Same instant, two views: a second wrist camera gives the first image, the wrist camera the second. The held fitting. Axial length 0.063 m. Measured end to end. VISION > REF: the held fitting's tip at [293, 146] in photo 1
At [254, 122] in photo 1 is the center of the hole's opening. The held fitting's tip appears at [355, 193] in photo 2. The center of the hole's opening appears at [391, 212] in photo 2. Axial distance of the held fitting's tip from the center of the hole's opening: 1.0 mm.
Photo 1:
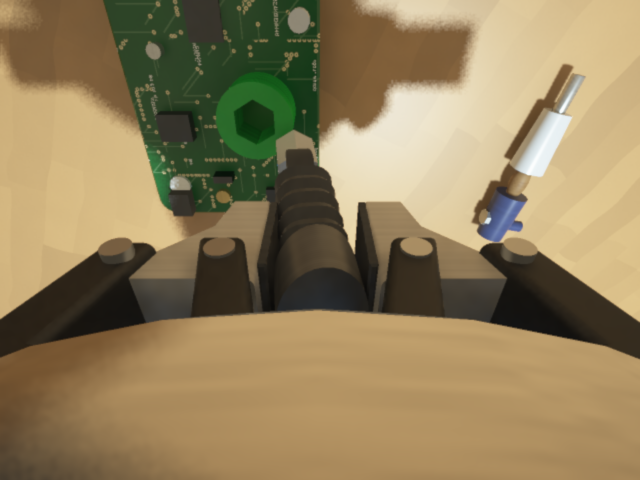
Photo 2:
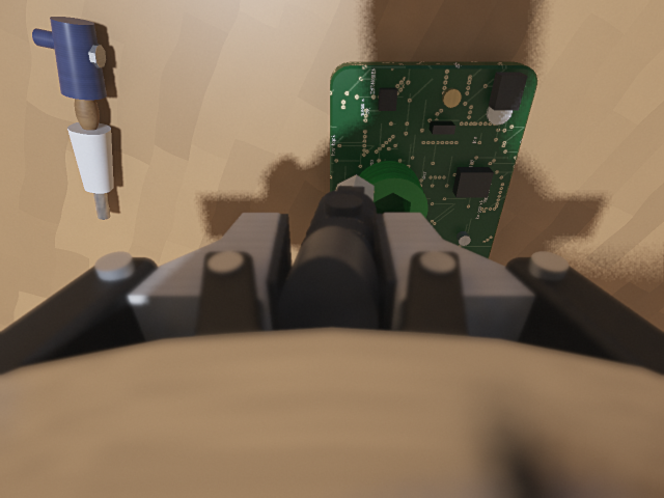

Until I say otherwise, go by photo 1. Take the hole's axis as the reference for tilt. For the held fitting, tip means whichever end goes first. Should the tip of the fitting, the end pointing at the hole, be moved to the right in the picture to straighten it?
Yes
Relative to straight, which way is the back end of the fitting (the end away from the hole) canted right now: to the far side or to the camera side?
Far side
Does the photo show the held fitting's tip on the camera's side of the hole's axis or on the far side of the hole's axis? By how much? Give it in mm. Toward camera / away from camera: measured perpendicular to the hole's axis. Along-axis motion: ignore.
2.7 mm to the far side
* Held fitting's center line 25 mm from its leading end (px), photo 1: [301, 194]
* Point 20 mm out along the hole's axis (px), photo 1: [243, 148]
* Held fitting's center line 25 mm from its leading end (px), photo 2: [348, 228]
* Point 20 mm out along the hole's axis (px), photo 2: [400, 248]
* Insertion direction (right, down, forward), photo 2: [0.00, -0.57, 0.82]
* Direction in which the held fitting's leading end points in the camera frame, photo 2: [0.12, -0.47, 0.87]
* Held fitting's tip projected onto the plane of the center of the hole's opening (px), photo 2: [355, 191]
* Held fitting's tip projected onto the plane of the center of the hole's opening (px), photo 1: [294, 145]
